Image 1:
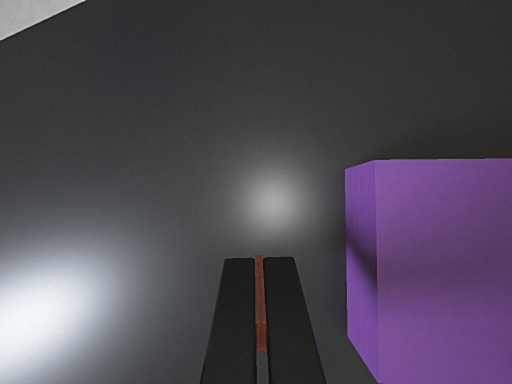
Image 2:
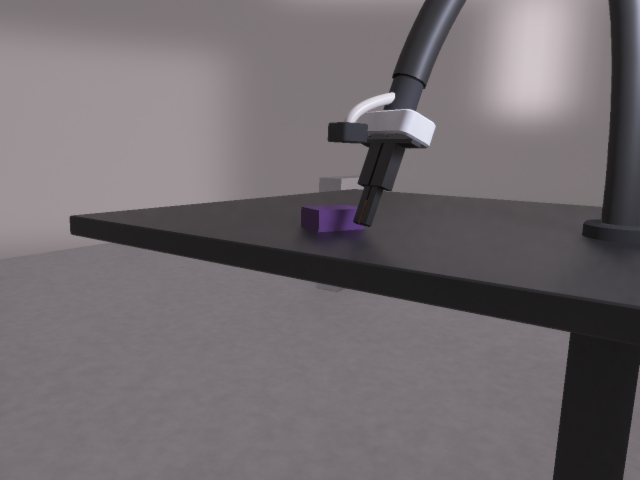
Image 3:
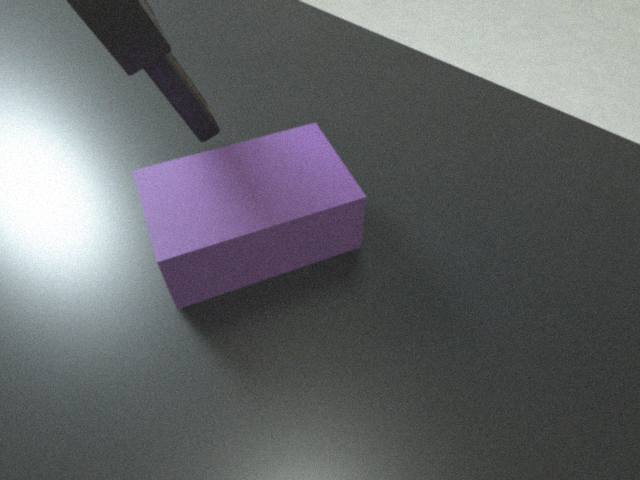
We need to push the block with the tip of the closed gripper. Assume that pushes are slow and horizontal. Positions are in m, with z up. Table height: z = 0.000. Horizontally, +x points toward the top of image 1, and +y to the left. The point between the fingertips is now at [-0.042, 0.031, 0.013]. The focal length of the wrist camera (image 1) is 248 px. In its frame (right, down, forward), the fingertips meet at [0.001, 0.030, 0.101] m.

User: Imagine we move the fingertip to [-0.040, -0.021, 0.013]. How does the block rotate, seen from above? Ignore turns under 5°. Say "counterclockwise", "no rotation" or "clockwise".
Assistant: no rotation

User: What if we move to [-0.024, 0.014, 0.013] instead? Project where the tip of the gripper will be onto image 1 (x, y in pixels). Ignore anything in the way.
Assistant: [300, 221]

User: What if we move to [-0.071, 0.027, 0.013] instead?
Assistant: [270, 338]
